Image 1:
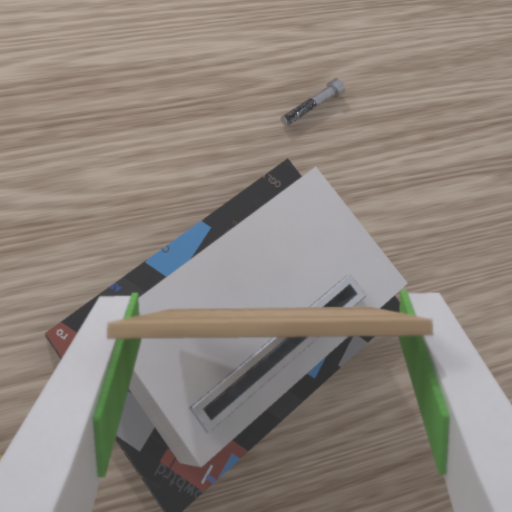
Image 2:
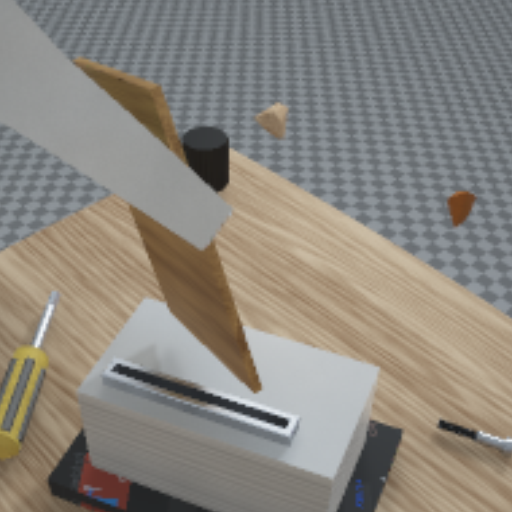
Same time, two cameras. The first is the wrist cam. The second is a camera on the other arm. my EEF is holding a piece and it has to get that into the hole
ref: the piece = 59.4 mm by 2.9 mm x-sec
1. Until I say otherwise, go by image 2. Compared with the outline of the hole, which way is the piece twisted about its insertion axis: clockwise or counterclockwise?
It's twisted clockwise.

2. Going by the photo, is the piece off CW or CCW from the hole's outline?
It's off 37° CW.

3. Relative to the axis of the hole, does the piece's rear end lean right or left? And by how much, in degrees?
Left, 15°

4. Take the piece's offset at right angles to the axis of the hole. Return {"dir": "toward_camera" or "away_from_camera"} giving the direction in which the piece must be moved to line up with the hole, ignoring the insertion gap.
{"dir": "toward_camera"}

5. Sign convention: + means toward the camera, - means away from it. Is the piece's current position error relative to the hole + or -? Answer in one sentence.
The error is -.

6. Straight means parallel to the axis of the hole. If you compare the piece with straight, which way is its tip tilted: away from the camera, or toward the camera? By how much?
Toward the camera, 9 degrees

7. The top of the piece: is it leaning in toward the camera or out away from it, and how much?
Out away from the camera, 9 degrees

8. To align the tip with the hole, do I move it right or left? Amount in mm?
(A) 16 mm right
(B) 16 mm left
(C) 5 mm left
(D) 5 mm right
C

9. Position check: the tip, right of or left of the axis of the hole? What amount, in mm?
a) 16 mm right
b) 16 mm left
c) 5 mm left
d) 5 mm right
d
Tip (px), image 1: [269, 312]
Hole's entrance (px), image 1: [284, 348]
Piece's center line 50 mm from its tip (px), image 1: [269, 319]
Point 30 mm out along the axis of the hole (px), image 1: [314, 337]
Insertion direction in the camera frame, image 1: [-0.24, 0.39, 0.89]
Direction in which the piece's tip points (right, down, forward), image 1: [0.01, 0.24, 0.97]
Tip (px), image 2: [212, 348]
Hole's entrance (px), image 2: [198, 394]
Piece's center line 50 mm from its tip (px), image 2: [162, 211]
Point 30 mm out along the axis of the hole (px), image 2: [195, 325]
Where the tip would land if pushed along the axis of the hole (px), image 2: [212, 369]
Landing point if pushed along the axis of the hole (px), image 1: [261, 317]
